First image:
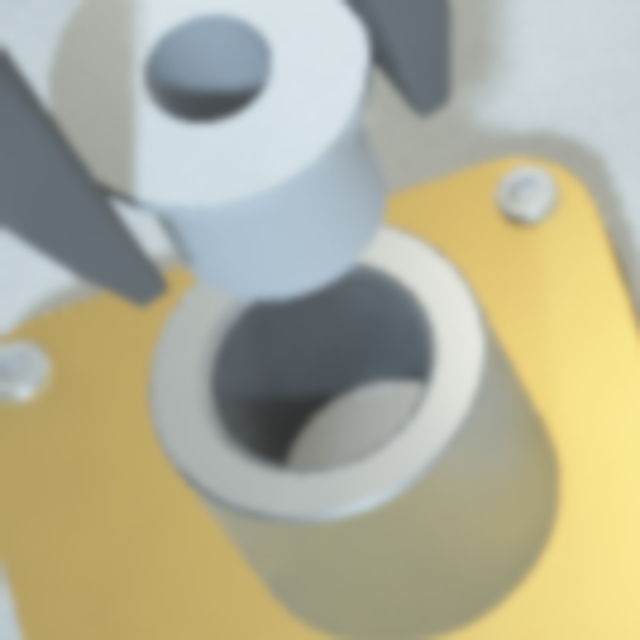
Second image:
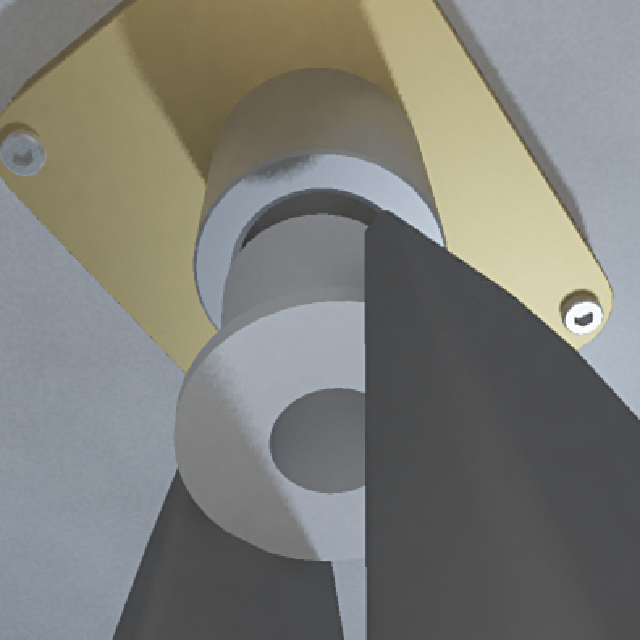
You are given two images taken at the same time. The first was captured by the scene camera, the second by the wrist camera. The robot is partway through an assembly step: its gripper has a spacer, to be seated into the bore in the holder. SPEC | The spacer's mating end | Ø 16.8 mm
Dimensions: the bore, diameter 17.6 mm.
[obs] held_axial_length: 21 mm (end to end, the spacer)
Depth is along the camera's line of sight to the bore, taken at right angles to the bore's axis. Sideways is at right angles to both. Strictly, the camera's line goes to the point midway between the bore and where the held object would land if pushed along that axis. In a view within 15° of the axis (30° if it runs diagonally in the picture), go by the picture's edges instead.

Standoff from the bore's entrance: 17.0 mm
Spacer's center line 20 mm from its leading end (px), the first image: x=210, y=73
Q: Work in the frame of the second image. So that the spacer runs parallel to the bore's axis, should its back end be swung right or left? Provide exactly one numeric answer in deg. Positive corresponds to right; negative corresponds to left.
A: -2
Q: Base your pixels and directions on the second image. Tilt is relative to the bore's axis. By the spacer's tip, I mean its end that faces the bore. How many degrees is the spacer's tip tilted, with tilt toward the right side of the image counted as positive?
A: -2°
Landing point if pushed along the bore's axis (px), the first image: x=337, y=299
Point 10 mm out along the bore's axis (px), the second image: x=322, y=320
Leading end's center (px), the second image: x=317, y=302
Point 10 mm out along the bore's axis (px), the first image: x=281, y=310
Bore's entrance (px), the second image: x=320, y=273
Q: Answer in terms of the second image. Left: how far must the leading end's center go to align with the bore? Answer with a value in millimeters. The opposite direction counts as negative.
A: -0.4
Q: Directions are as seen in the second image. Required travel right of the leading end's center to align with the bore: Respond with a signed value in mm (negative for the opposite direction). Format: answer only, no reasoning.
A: +0.4
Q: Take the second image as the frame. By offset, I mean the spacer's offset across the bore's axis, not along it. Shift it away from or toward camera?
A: Away
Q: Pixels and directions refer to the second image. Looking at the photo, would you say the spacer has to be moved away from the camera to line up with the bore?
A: Yes
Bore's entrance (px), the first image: x=317, y=365
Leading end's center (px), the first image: x=277, y=202
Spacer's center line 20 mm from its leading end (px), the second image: x=333, y=436
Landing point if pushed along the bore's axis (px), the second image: x=315, y=221
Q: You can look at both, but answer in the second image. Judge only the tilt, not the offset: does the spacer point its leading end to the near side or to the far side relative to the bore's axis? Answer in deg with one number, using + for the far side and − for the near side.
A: +1
